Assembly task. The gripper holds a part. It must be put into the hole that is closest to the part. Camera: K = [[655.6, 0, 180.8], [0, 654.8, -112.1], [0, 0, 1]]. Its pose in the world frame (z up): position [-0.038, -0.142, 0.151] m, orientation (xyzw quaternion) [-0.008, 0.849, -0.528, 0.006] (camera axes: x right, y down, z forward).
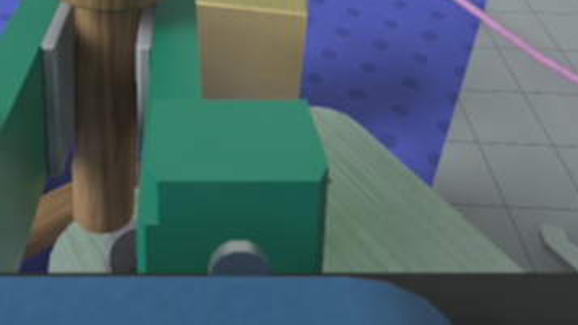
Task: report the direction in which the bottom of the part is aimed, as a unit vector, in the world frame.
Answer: [0.06, 0.16, -0.99]

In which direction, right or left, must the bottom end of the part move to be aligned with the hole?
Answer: right

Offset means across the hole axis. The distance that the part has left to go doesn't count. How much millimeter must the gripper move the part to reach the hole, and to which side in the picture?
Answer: 6.2 mm to the right

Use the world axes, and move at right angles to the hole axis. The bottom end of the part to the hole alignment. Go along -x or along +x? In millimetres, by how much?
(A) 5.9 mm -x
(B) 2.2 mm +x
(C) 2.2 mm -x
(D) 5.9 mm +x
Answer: A

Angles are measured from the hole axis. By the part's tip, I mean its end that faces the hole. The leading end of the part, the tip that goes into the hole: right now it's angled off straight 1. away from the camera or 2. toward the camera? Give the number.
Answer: 2

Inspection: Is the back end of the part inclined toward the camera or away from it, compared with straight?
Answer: The back end is inclined 8.6° away from the camera.

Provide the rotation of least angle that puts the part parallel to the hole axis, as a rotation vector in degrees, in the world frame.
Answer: [-9, 3, 0]

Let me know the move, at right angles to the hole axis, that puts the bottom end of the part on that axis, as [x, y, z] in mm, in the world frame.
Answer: [-5.9, -2.7, 0.0]

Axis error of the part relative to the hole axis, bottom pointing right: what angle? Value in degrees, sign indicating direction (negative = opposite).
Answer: -4.7

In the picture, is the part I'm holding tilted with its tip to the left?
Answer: Yes

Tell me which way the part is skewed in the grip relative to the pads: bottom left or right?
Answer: left

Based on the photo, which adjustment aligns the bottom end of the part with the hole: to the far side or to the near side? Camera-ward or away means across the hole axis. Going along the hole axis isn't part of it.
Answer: far side

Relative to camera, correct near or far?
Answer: Far

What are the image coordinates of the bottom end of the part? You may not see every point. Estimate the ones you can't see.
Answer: (103, 209)

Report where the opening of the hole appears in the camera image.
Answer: (140, 252)

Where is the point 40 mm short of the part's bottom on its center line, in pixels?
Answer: (109, 8)

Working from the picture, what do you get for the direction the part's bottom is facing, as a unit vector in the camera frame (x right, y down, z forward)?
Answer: [-0.06, 0.95, 0.29]

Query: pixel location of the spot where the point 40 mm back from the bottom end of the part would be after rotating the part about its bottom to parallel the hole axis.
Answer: (89, 30)

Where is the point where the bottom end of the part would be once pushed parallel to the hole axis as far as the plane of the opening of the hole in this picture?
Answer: (108, 264)
